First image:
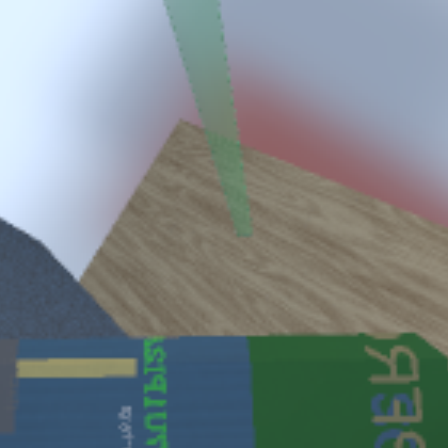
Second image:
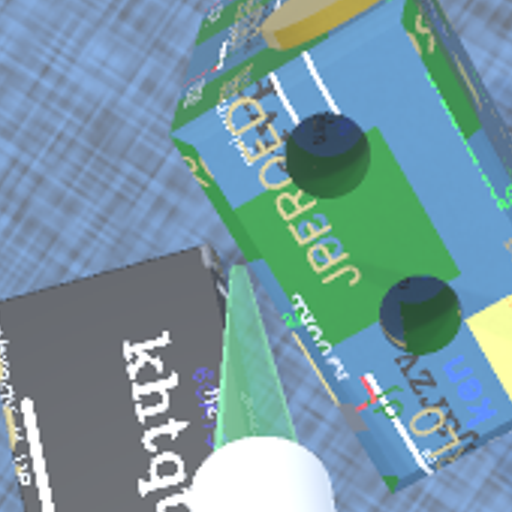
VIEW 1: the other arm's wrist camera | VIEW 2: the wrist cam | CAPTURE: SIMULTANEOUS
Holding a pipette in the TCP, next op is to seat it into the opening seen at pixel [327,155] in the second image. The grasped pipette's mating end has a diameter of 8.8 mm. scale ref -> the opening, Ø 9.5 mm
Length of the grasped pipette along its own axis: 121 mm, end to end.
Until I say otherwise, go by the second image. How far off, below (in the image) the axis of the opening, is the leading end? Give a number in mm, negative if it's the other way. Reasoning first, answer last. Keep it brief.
Leading end at (238, 272), opening at (327, 155)
Gap along the axis ≈ 11.4 mm
Pushed straight in, it lands at (242, 241)
Its miss has a component of 85.8 px toward the bottom of the picture
Scale that way ≈ 8.99 px/mm
Offset = 85.8 / 8.99 = 9.5 mm
=> 9.5

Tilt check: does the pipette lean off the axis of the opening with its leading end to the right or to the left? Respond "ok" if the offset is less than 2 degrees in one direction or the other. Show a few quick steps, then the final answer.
Leading end at (238, 272)
30 mm back along its center line: (253, 415)
If it were straight, that would be at (227, 369)
The difference has a component of 24.9 px to the right
At about 10.77 px/mm, that's 24.9 / 10.77 = 2.3 mm
Its rear end leans asin(2.3 / 30) = 4° that way, so its leading end points to the left
=> Left

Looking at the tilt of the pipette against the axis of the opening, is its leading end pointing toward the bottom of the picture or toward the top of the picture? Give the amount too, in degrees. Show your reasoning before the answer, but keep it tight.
Leading end at (238, 272)
30 mm back along its center line: (253, 415)
If it were straight, that would be at (227, 369)
The difference has a component of 48.2 px toward the bottom of the picture
At about 10.17 px/mm, that's 48.2 / 10.17 = 4.7 mm
Its rear end leans asin(4.7 / 30) = 9° that way, so its leading end points toward the top of the picture
=> 9 degrees up

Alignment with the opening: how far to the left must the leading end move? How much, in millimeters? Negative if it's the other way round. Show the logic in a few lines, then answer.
Leading end at (238, 272), opening at (327, 155)
Gap along the axis ≈ 11.4 mm
Pushed straight in, it lands at (242, 241)
Its miss has a component of 85.7 px to the left
Scale that way ≈ 9.08 px/mm
Offset = 85.7 / 9.08 = 9.4 mm
=> -9.4
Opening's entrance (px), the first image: (297, 335)
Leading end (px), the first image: (245, 235)
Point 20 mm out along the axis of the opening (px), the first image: (284, 139)
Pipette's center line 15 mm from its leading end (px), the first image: (217, 112)
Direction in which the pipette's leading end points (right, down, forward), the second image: [-0.08, -0.60, 0.80]
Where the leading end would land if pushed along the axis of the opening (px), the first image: (250, 337)

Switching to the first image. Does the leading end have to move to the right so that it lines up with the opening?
Yes

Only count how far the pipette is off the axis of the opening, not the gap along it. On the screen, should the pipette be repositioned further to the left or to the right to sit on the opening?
It should be repositioned further to the right.
